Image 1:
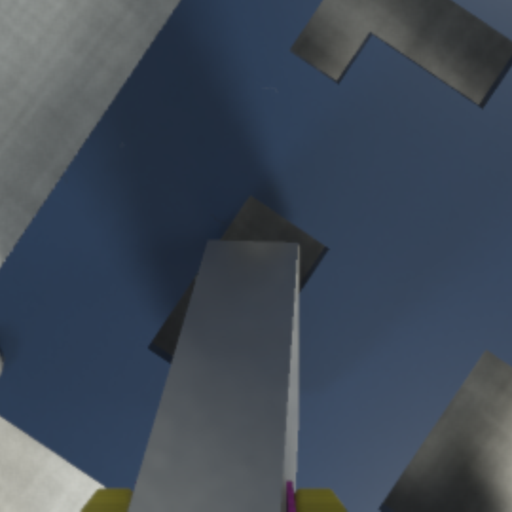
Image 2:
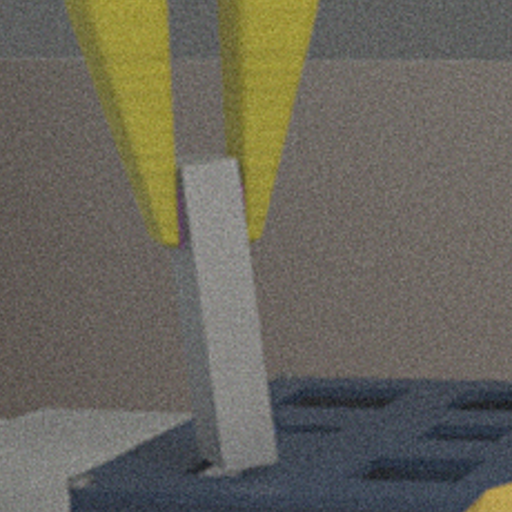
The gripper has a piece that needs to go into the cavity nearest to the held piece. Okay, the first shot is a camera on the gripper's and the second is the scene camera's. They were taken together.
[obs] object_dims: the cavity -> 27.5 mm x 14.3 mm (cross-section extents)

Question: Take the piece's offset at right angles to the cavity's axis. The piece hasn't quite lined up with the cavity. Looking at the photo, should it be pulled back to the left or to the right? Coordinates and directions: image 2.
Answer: It should be pulled back to the left.
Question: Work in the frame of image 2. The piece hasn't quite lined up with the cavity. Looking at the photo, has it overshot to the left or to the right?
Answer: It has overshot to the right.
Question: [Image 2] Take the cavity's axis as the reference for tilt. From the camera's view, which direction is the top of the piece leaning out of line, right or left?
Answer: Left
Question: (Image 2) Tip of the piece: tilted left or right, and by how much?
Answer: Right by 5°
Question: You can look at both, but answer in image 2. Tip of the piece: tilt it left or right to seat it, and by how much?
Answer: Left by 5°
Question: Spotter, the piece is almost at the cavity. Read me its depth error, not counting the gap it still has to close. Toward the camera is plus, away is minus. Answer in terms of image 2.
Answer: +3.4 mm
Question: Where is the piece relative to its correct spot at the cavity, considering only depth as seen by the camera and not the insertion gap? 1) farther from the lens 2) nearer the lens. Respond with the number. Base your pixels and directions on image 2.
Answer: 2
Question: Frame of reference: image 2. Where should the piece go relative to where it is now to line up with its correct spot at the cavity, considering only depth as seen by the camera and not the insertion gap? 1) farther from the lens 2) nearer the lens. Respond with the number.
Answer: 1
